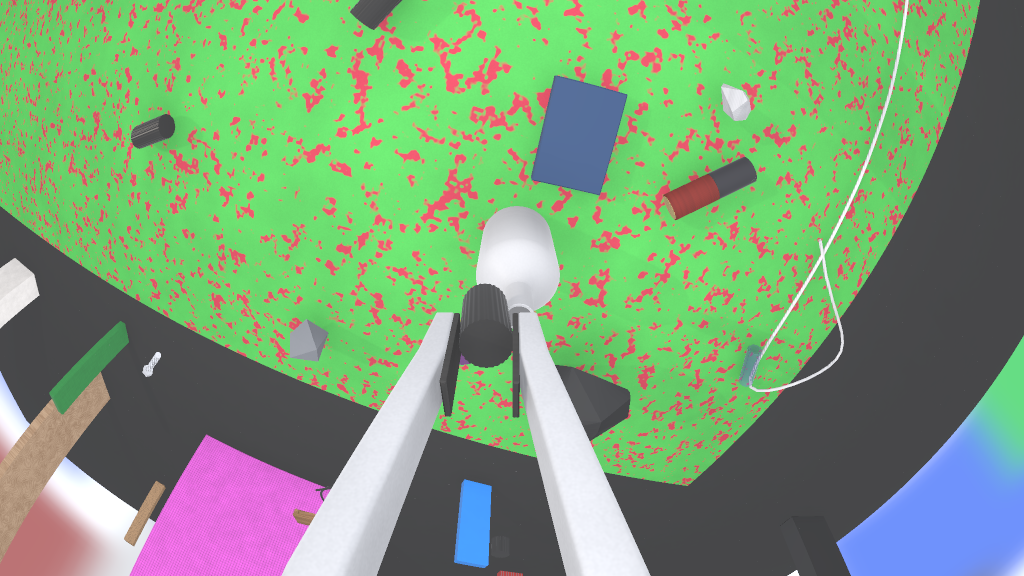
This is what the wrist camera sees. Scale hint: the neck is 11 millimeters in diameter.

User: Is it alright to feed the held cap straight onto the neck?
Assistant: No. Swing the held cap's tail end 4.0° left and 9.9° away from the camera, pivoting on its leading end. Move the held cap 12 mm right and 7 mm away from the camera. Then push it straight on.
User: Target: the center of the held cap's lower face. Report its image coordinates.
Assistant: [484, 304]
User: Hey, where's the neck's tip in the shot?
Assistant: [519, 317]
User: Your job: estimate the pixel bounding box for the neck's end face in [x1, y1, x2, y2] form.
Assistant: [503, 304, 534, 329]
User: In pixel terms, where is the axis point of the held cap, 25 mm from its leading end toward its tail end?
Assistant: [486, 337]
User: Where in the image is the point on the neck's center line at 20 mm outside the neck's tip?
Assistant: [519, 352]
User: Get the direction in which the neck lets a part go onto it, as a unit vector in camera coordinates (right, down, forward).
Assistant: [0.00, -0.49, 0.87]
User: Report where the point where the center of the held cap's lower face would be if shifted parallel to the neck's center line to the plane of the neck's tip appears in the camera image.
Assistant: [485, 299]
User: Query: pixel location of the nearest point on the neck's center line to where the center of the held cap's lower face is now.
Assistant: [519, 321]
